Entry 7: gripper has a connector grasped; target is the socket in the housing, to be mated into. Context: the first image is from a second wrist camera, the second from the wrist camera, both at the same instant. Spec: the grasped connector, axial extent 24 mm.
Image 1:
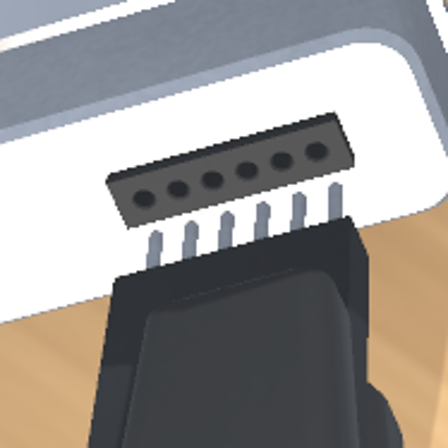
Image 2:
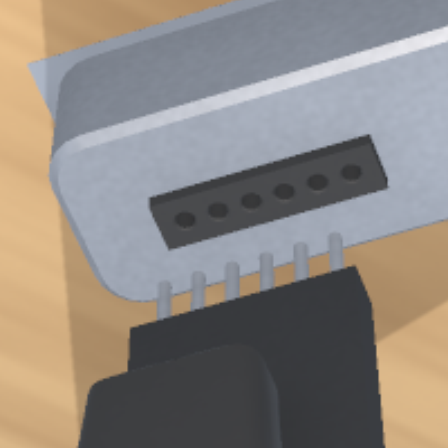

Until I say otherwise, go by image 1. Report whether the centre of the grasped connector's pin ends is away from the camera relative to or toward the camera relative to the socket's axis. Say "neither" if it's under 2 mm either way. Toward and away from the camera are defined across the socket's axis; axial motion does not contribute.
neither

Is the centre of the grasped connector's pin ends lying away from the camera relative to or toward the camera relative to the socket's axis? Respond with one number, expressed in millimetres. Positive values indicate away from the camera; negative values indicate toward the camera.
-1.5
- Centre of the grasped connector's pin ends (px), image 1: (245, 212)
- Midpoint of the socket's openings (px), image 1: (229, 176)
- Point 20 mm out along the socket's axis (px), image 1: (214, 371)
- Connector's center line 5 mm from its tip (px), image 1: (241, 259)
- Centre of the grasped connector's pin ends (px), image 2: (249, 262)
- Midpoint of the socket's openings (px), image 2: (267, 197)
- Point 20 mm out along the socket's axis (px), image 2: (270, 382)
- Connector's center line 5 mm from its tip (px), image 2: (250, 307)
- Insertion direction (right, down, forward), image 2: [0.04, -0.50, 0.86]
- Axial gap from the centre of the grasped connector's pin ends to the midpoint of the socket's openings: 5.8 mm
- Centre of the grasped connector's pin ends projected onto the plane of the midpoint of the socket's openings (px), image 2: (249, 213)
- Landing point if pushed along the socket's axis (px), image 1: (248, 160)

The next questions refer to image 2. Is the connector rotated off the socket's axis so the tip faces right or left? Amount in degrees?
Left, 1 degree

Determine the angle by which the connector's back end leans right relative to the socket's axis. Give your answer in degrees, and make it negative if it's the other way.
+1
